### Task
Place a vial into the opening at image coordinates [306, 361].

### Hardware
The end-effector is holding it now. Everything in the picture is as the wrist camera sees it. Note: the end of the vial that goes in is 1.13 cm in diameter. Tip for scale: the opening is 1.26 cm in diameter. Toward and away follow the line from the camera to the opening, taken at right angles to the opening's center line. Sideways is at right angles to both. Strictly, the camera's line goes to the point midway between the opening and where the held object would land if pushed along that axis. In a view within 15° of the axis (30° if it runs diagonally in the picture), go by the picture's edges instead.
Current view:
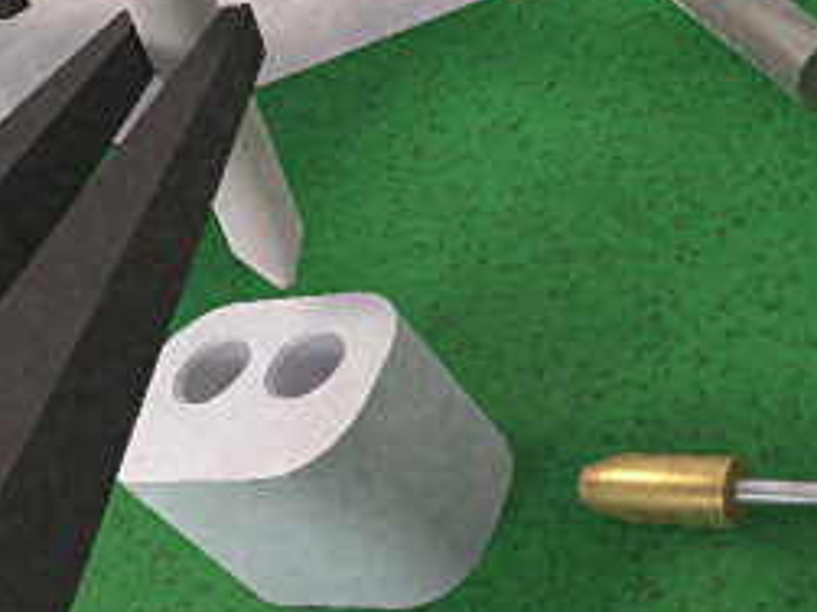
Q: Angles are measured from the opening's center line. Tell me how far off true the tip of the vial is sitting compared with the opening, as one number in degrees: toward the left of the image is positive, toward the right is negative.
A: 15°

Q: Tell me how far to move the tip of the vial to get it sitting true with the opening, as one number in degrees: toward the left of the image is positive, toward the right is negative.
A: -15°

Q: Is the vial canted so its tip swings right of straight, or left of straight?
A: Left

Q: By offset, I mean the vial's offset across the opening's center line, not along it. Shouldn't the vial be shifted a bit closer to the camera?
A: Yes
